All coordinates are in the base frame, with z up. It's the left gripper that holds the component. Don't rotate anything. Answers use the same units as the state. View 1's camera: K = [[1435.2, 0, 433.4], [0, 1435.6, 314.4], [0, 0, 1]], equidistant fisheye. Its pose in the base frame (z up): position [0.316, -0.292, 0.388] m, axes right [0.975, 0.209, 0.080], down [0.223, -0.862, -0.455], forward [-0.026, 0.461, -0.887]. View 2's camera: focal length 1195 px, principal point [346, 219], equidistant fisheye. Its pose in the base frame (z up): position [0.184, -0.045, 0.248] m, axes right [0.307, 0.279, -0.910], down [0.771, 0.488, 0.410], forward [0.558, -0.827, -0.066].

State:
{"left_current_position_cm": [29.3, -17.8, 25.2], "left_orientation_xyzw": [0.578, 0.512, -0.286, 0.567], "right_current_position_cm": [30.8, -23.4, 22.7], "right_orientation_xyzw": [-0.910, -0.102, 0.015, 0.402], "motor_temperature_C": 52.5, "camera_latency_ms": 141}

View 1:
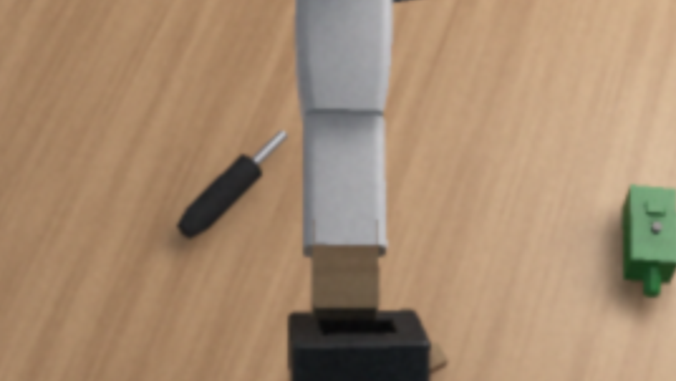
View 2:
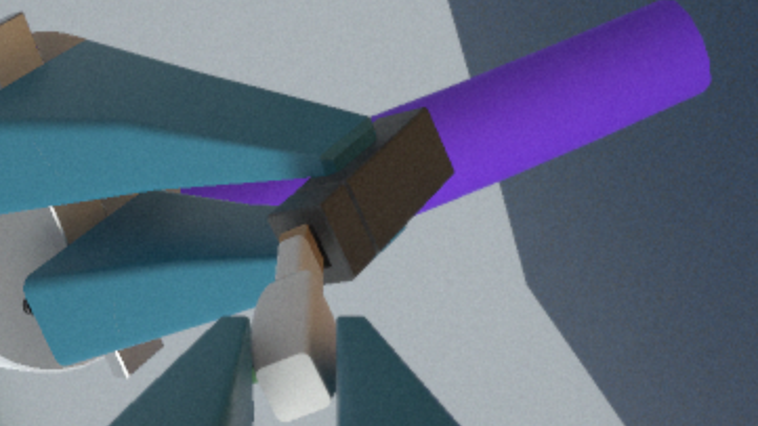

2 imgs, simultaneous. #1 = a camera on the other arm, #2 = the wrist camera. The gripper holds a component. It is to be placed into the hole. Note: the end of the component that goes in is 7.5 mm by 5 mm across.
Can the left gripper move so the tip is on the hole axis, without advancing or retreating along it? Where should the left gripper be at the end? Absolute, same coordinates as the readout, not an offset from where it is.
[29.4, -17.8, 25.2]
